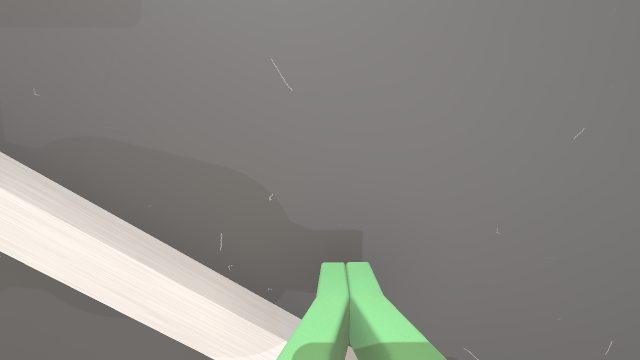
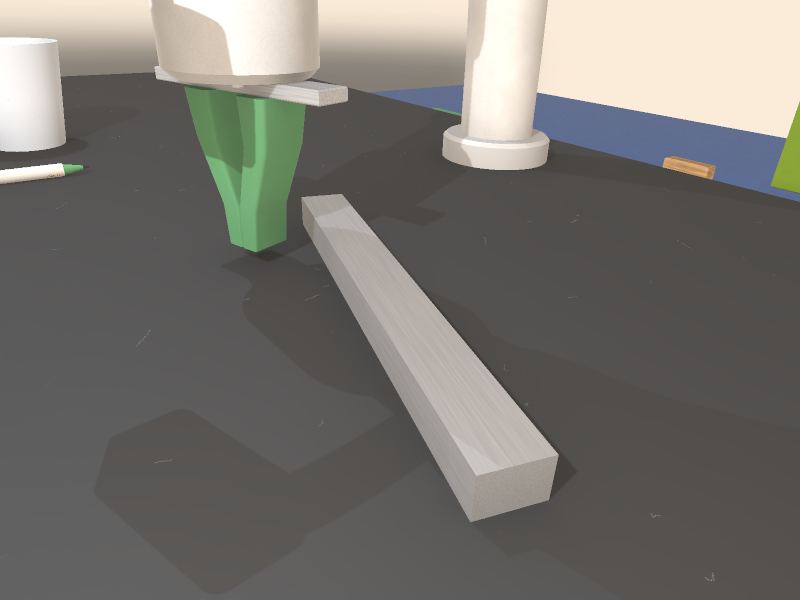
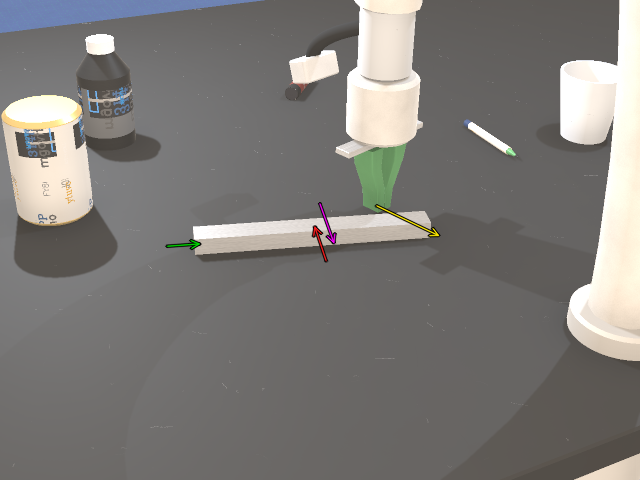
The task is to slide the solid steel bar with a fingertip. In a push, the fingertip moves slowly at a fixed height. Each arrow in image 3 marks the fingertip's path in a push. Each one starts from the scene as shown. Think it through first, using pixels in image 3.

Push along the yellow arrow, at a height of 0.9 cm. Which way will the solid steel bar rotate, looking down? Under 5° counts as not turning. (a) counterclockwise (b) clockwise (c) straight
Center of mass: [312, 232]
Path: [376, 205] to [438, 235]
Looking along the push, its line passes 8.3 cm left of the center of mass.
Pushing on the left turns it clockwise.
Answer: b

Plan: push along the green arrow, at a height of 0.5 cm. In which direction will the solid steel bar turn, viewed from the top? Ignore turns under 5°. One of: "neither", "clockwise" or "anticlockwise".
Center of mass: [312, 232]
Path: [167, 246] to [199, 243]
The line of the push goes through the center of mass.
That leaves almost no lever to turn it.
Answer: neither
